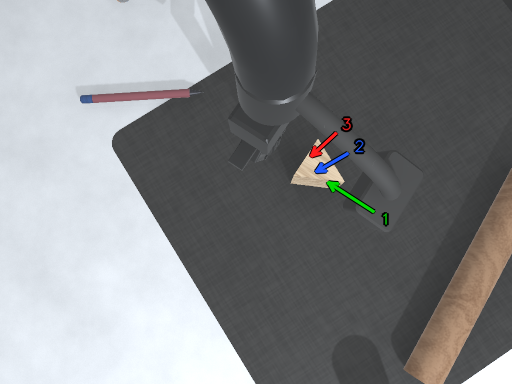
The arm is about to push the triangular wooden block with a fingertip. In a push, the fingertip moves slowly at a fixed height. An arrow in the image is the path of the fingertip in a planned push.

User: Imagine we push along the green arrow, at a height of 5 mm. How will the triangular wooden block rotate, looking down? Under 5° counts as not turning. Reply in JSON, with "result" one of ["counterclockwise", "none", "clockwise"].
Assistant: {"result": "none"}
